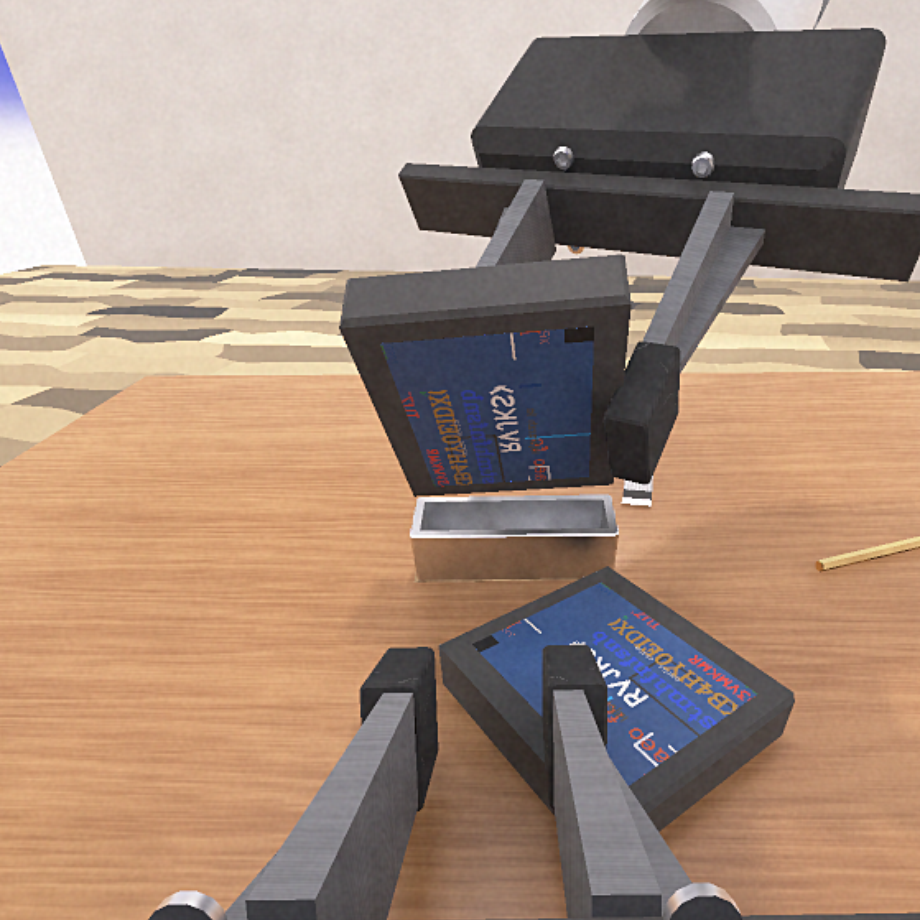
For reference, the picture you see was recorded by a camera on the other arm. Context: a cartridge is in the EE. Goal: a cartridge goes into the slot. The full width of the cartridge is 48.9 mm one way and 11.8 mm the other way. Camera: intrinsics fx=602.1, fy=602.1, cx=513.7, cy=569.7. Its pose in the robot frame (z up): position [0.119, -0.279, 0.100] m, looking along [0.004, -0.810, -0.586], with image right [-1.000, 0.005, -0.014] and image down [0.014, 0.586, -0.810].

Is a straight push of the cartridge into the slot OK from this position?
Not yet. Swing the cartridge's tail end 5° right and 21° farther from the camera, pivoting on its leading end. Shift the cartridge 2.5 mm farther from the camera. Then push it straight in.
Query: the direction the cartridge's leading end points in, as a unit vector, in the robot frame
[-0.08, -0.48, -0.88]
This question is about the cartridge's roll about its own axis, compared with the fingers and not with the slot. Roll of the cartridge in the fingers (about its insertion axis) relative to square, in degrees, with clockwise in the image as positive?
-25°
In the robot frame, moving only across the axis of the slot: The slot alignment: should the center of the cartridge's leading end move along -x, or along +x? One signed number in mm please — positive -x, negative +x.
0.2
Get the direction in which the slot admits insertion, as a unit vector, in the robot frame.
[0.00, -0.13, -0.99]
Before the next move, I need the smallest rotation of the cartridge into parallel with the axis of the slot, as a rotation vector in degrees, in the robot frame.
[21, -5, 1]
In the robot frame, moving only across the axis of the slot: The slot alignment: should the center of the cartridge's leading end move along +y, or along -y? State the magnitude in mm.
2.5 mm -y
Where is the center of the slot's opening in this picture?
(514, 514)
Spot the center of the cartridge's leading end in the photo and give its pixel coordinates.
(512, 473)
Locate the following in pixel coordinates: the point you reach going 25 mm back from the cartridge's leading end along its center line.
(501, 405)
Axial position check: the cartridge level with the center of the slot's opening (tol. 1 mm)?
No
